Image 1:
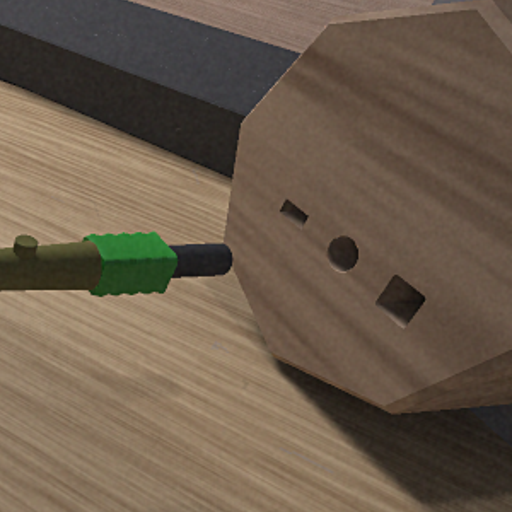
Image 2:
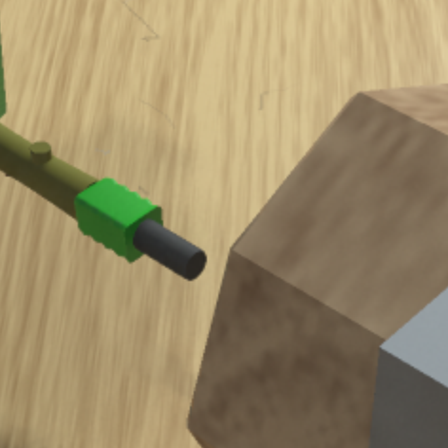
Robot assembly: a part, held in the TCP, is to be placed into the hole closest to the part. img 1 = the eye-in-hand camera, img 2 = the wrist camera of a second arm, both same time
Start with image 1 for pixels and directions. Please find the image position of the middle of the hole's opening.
(342, 254)
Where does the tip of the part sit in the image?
(221, 259)
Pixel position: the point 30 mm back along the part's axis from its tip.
(35, 268)
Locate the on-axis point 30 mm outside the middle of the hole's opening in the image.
(170, 262)
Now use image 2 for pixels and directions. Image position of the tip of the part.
(196, 265)
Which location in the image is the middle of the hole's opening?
(326, 340)
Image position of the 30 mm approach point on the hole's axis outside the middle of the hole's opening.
(173, 248)
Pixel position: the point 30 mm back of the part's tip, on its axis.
(55, 180)
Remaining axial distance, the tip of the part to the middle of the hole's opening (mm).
23.3 mm
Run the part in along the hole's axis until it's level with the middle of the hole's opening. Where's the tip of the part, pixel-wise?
(317, 339)
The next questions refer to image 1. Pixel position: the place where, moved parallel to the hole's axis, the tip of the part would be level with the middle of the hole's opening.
(357, 252)
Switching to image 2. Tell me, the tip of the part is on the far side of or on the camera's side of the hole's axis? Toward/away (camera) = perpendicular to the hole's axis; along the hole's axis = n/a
camera's side
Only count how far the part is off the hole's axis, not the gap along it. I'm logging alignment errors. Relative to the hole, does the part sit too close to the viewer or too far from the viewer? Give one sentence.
It sits too close to the viewer.
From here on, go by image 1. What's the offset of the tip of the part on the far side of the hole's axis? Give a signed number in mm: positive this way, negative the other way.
-2.7
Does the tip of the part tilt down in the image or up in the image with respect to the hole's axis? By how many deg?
0 degrees
